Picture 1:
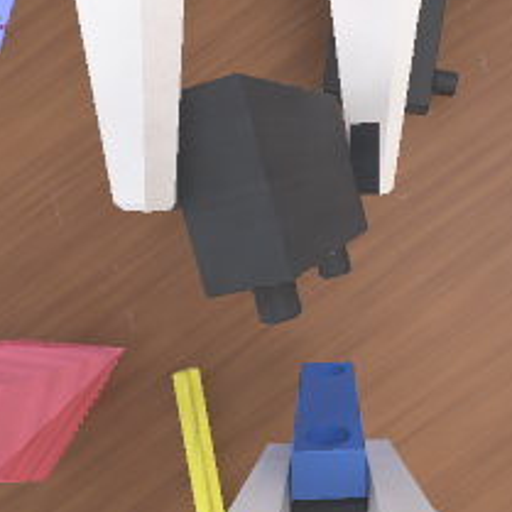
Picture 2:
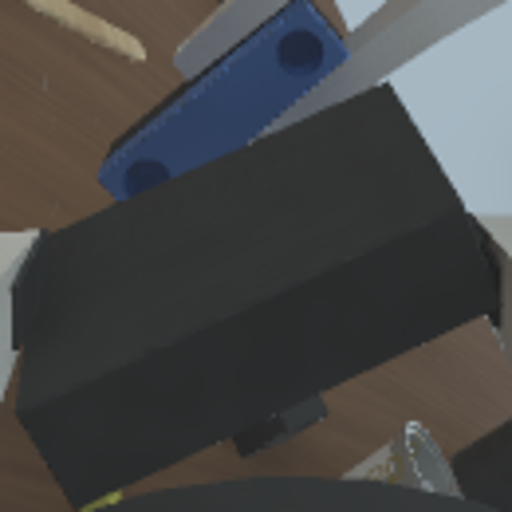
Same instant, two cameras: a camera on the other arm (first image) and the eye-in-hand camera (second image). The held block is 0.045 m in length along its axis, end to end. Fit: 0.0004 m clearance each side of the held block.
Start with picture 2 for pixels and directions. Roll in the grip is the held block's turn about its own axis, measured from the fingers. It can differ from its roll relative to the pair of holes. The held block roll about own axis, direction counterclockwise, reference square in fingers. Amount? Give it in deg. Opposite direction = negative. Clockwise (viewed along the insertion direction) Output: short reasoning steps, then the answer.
Across its leading end, its midline runs from [101, 231] to [356, 115]
Square in the fingers, that would run from [88, 187] to [365, 159]
So it's rolled about 21° counterclockwise
Final answer: 21
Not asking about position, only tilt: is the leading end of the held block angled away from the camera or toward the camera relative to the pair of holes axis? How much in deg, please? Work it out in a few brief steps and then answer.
Leading end at [230, 172]
30 mm back along its center line: [254, 284]
If it were straight, that would be at [225, 247]
The difference has a component of 37.9 px away from the camera
At about 7.11 px/mm, that's 37.9 / 7.11 = 5.3 mm
Its back end leans asin(5.3 / 30) = 10° that way, so its leading end points toward the camera
Final answer: Toward, 10°
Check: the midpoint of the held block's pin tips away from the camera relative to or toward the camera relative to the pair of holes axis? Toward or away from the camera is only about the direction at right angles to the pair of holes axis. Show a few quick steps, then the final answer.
Picture 2: leading end at [230, 172], pair of holes at [223, 117]
Picture 1: leading end at [312, 293], pair of holes at [327, 398]
Let g be the gap along the axis, d the offset away from picture 2's camera, and s the offset to the right in picture 2
s ≈ 2.1 mm
In picture 2 it looks 8.9 mm out along the axis: 0.28 g + 0.96 d - 0.02 s = 8.9
In picture 1 it looks 22.8 mm out along the axis: 0.93 g + 0.26 d - 0.26 s = 22.8
Solving: g = 24.5 mm, d = 2.2 mm
Final answer: Away
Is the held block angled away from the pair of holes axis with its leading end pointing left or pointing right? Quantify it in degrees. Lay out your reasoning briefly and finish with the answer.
Leading end at [230, 172]
30 mm back along its center line: [254, 284]
If it were straight, that would be at [225, 247]
The difference has a component of 31.8 px right
At about 7.24 px/mm, that's 31.8 / 7.24 = 4.4 mm
Its back end leans asin(4.4 / 30) = 8° that way, so its leading end points left
Final answer: Left, 8°
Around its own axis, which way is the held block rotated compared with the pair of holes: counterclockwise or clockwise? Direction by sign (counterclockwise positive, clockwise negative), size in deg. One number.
-17
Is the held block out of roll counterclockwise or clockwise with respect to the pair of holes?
Clockwise
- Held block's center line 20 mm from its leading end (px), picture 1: [290, 207]
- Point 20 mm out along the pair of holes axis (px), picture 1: [326, 313]
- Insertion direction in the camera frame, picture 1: [0.01, 0.99, 0.11]
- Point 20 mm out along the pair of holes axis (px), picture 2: [220, 150]
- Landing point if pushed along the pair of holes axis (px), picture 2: [233, 129]
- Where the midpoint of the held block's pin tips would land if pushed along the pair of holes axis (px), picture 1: [314, 398]
